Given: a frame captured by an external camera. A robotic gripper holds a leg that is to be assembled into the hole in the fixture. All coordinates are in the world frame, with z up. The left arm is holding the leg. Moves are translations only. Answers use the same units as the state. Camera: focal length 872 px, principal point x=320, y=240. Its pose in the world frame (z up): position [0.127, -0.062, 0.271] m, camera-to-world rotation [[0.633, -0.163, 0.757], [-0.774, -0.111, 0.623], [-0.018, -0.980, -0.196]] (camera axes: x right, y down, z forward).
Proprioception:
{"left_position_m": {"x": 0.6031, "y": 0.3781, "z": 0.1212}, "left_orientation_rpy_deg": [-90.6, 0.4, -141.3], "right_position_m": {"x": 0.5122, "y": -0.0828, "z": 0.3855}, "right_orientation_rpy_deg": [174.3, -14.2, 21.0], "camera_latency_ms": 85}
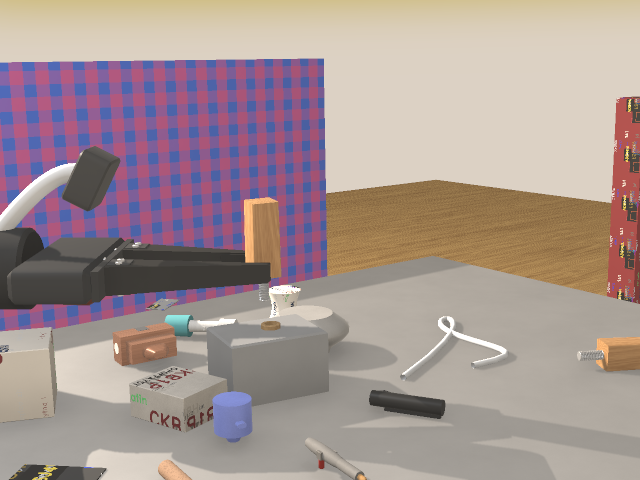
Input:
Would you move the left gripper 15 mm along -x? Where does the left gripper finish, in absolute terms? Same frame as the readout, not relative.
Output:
{"x": 0.5881, "y": 0.3781, "z": 0.1212}
